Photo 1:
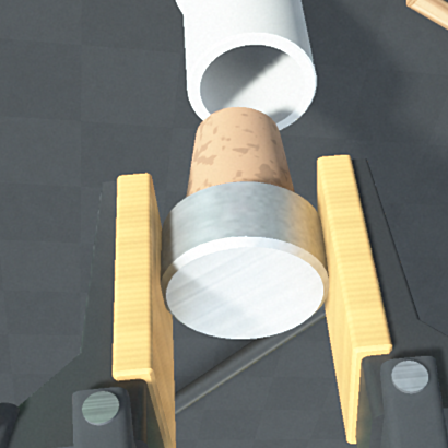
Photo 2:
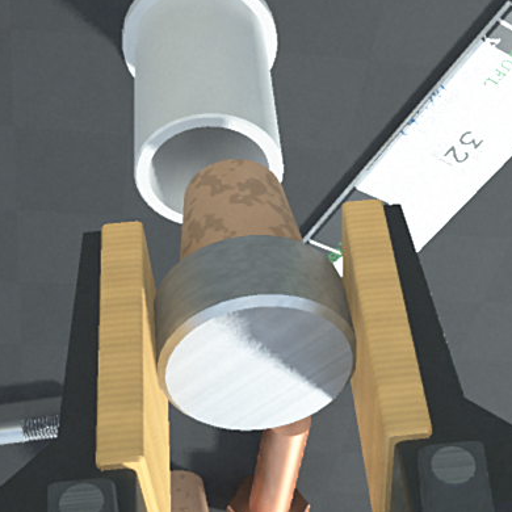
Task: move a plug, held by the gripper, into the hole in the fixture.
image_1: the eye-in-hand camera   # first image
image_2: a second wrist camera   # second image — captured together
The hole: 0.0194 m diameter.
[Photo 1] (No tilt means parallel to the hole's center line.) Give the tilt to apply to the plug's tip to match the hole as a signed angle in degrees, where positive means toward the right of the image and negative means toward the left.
-2°
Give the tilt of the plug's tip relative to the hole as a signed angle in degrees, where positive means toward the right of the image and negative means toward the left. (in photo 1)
+2°
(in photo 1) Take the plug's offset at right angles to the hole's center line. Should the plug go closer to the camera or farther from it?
Closer
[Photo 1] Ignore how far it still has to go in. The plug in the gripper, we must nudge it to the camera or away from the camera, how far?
To the camera, 3.1 mm.
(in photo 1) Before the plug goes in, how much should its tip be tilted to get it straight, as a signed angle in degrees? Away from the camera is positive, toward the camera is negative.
+2°
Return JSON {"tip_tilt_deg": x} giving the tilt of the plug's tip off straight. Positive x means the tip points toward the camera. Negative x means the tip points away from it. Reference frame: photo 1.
{"tip_tilt_deg": 2}
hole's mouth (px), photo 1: (252, 88)
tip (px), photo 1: (238, 138)
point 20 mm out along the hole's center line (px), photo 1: (262, 164)
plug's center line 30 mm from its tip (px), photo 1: (244, 272)
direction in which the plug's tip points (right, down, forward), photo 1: [-0.06, -0.80, 0.60]
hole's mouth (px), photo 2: (209, 174)
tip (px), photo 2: (233, 198)
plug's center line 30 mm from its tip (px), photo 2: (255, 345)
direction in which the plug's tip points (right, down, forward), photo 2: [-0.13, -0.74, 0.66]
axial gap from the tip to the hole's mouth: 9.5 mm
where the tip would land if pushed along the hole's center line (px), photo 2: (229, 157)
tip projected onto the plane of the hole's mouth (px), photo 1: (234, 104)
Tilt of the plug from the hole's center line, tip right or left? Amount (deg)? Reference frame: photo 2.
left, 2°
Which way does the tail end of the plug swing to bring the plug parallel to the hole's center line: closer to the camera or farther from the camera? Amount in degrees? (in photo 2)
farther, 2°
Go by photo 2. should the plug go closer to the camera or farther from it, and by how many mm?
farther from the camera, 3.3 mm
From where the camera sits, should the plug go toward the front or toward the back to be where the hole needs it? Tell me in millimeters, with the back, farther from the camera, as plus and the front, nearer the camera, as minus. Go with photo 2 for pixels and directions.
+3.3 mm
